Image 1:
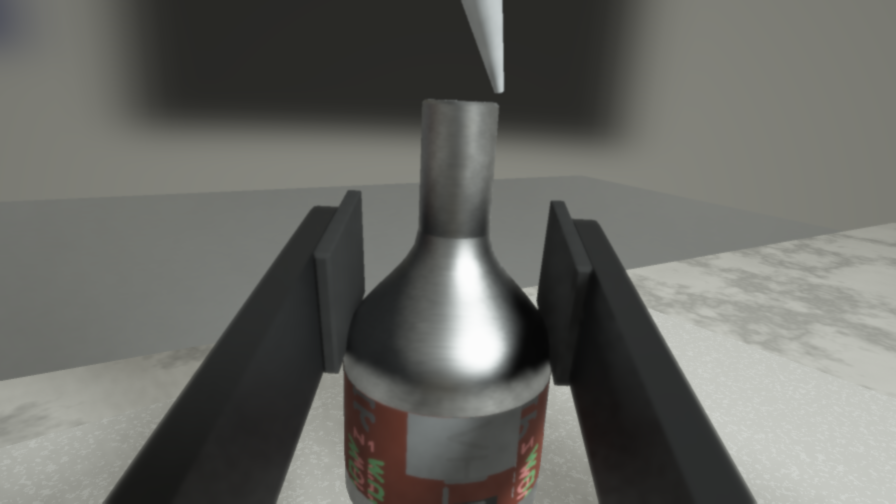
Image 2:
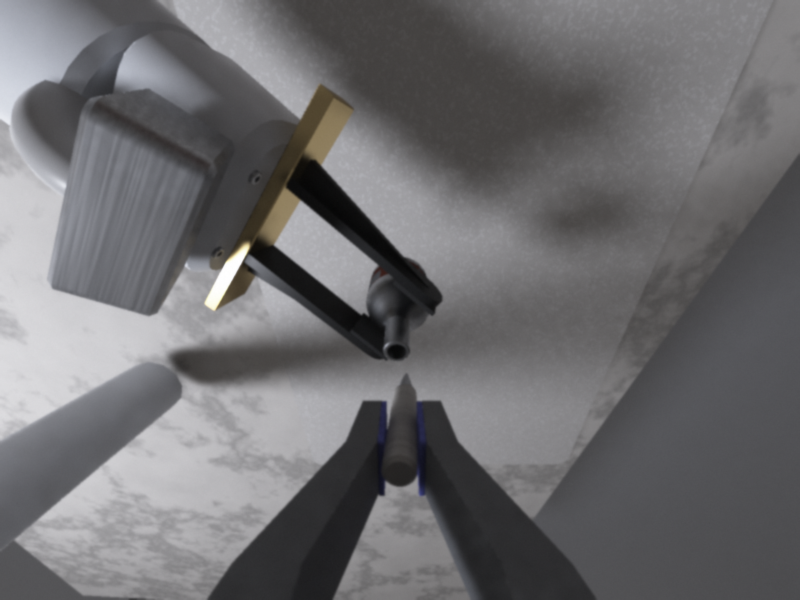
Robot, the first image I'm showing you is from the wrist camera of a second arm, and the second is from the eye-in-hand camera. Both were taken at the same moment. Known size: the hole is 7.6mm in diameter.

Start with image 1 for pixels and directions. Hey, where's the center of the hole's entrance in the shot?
(460, 101)
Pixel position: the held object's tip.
(499, 91)
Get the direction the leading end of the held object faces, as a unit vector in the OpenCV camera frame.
[0.23, 0.83, 0.51]
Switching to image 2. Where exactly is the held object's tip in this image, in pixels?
(406, 374)
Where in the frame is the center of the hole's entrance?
(396, 351)
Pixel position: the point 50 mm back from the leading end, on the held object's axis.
(400, 457)
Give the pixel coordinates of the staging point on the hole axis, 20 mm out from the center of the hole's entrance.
(395, 391)
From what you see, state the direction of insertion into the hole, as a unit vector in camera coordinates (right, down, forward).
[0.01, -0.52, 0.85]
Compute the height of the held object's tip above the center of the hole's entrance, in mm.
2 mm
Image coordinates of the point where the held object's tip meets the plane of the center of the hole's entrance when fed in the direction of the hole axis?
(406, 371)
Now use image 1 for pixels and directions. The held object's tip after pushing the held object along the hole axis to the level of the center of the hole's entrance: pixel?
(498, 102)
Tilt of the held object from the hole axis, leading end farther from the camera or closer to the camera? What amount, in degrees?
farther, 16 deg
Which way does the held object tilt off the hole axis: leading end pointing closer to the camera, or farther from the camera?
farther
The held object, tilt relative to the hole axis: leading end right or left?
right
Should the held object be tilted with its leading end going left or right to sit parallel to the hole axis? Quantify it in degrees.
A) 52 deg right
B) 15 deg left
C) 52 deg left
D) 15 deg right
B
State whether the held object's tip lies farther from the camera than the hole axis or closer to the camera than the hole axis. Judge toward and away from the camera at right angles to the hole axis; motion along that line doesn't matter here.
farther
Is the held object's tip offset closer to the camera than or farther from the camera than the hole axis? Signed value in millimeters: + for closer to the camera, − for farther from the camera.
-10
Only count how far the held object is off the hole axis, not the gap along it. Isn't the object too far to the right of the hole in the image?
Yes
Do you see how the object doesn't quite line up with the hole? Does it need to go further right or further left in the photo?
It needs to go further left.
